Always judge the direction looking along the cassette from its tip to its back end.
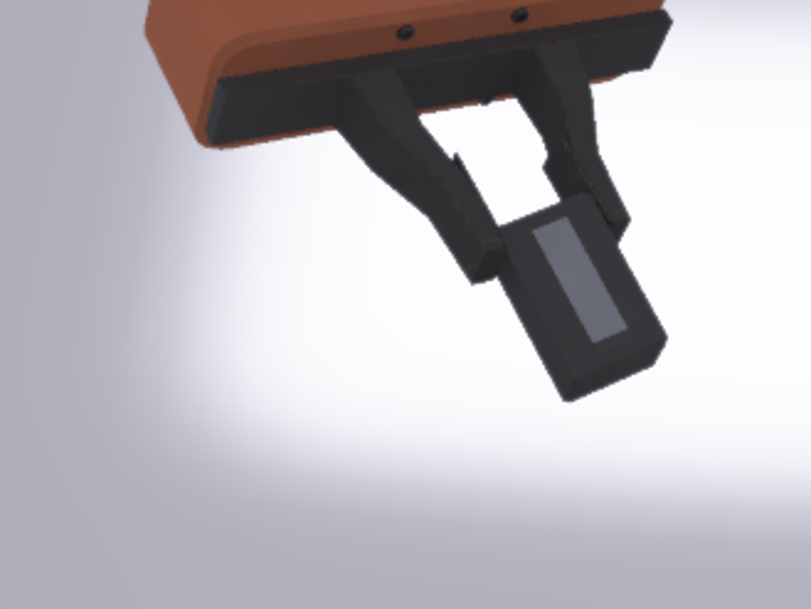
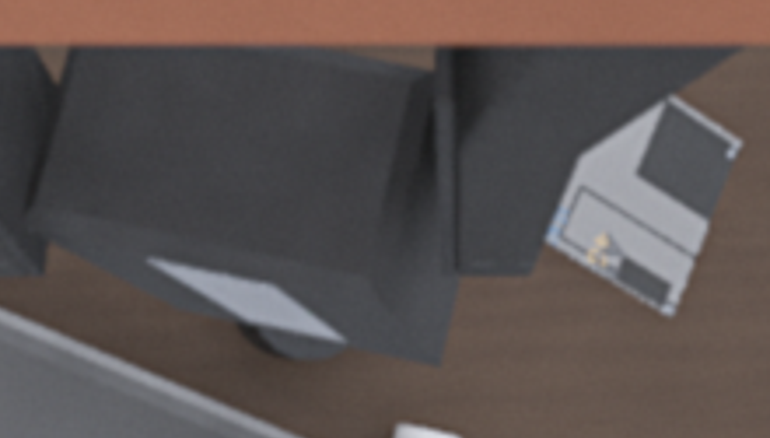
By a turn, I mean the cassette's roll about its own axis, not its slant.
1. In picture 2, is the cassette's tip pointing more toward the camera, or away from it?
Away
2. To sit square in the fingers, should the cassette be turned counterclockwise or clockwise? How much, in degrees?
13° clockwise
